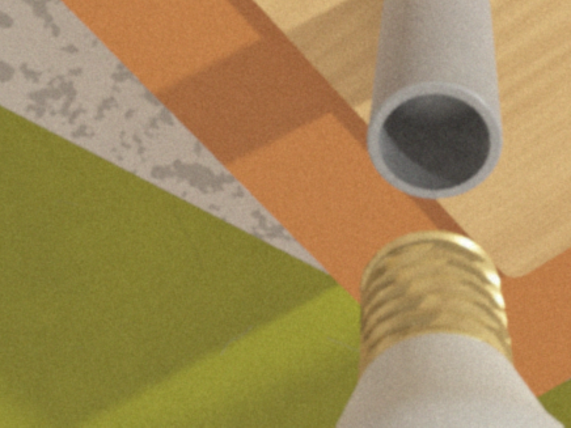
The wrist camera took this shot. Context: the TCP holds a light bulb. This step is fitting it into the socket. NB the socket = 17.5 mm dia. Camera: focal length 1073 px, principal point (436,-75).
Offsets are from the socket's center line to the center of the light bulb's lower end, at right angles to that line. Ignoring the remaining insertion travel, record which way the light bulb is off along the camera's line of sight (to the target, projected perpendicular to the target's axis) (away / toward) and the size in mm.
Toward, 5.6 mm

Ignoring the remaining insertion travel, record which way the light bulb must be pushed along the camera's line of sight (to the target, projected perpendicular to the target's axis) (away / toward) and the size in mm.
Away, 5.6 mm

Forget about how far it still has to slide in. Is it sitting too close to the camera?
Yes

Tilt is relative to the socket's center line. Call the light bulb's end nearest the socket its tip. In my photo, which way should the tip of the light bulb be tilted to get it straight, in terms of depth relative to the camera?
Away from the camera

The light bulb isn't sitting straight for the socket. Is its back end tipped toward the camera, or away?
Away

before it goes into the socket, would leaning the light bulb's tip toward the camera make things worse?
yes

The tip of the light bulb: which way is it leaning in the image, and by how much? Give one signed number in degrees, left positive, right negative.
4°

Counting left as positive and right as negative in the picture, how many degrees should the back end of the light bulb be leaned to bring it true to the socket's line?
4°
